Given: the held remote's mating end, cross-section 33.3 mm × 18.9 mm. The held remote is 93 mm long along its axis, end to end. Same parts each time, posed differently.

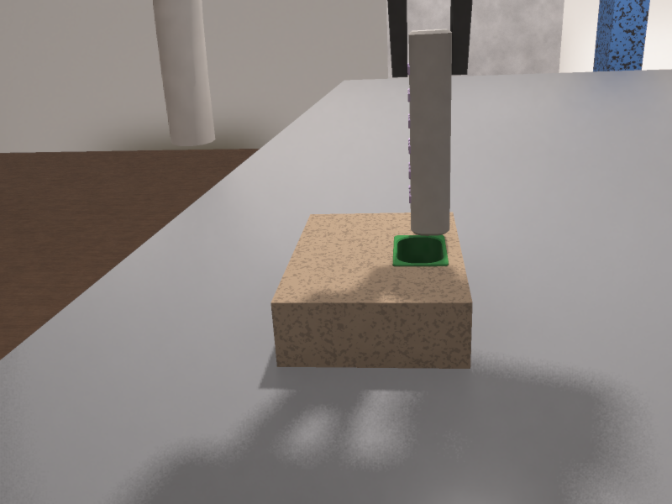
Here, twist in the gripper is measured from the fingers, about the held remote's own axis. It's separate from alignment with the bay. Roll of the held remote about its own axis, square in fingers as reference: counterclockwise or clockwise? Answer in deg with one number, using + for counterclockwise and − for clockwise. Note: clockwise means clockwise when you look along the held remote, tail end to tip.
0
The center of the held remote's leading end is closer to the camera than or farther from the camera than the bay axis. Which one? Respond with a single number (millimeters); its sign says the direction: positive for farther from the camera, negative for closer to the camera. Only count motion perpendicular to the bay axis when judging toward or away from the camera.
13
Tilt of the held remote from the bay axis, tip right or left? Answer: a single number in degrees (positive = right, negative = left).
0
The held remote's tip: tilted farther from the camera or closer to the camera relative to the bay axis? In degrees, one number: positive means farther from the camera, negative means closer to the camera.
-2
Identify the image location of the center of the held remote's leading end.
[429, 226]
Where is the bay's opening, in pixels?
[419, 248]
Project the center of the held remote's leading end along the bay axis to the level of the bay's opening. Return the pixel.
[429, 239]

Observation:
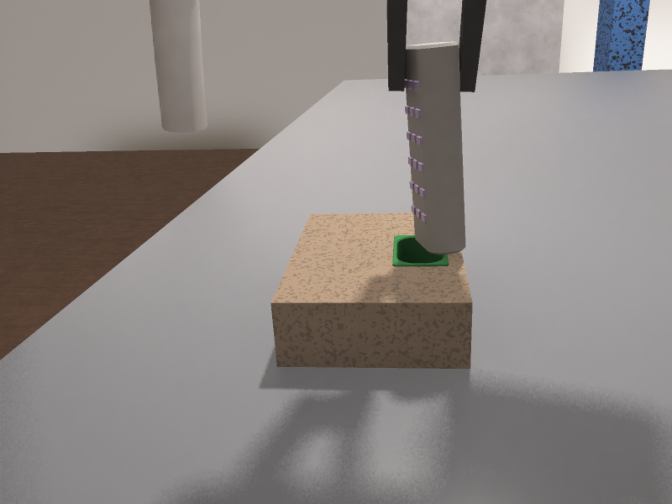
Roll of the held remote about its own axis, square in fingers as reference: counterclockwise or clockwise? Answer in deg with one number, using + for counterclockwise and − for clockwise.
16
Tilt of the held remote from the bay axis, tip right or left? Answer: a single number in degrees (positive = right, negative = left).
3
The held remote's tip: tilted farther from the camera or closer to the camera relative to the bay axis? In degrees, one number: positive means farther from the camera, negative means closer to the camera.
-2
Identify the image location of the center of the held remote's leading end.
[439, 244]
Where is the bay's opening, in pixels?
[419, 248]
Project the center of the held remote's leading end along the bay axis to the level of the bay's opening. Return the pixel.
[439, 248]

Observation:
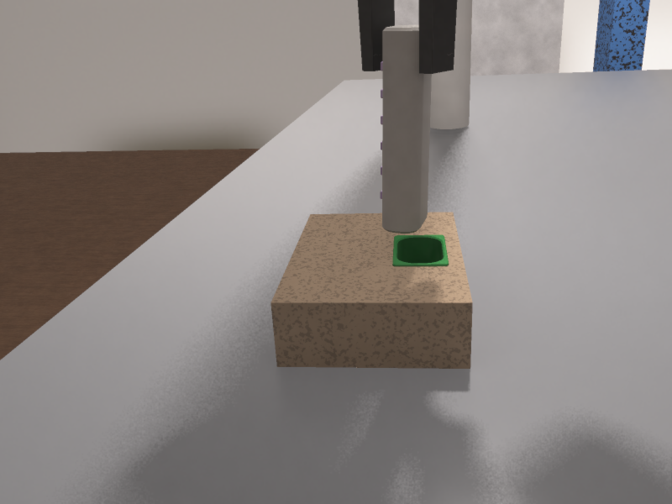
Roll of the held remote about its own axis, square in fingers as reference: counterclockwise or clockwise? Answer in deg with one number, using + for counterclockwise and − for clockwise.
26
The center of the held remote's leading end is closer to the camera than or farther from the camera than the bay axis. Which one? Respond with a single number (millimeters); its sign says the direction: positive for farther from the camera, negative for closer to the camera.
11
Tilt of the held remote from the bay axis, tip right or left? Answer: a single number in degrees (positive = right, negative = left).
-2
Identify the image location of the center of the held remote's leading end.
[405, 223]
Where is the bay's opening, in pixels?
[419, 248]
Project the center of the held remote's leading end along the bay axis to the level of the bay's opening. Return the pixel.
[405, 240]

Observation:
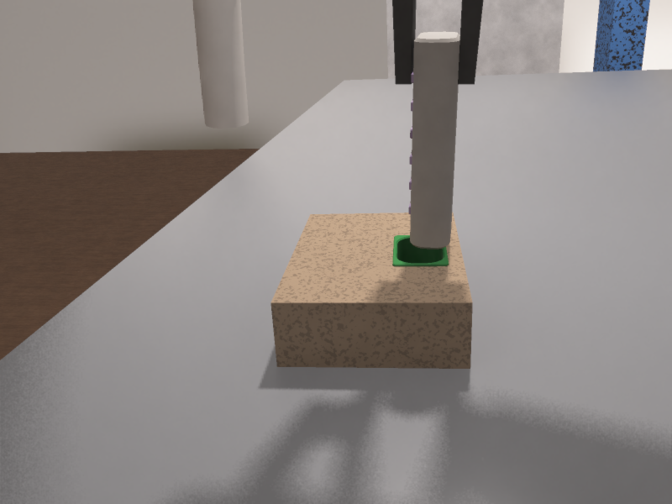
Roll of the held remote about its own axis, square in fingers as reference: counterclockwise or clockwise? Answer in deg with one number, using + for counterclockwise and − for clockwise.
0
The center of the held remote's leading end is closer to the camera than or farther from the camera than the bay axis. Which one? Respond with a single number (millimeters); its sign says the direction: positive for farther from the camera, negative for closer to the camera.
1
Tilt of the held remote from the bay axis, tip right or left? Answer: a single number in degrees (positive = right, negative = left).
-2
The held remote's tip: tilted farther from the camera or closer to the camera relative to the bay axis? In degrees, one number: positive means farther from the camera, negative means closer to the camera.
2
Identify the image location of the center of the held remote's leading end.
[431, 236]
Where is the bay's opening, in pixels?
[419, 248]
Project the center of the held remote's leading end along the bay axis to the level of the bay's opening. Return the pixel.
[430, 247]

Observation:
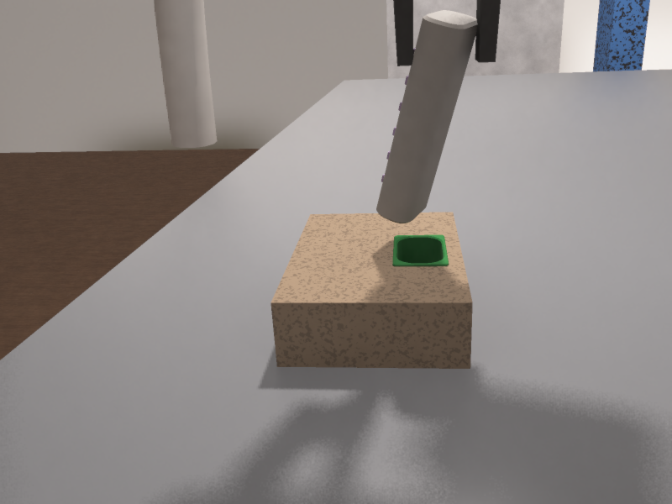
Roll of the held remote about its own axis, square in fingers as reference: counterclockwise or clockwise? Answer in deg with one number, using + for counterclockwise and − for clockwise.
-23
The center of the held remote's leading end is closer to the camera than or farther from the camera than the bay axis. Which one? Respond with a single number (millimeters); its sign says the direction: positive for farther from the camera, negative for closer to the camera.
12
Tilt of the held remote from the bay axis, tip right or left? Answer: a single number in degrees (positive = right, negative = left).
-14
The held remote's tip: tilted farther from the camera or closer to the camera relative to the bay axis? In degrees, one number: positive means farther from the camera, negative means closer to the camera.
9
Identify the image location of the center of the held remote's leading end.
[401, 209]
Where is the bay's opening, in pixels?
[419, 248]
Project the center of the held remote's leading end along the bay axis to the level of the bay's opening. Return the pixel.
[401, 240]
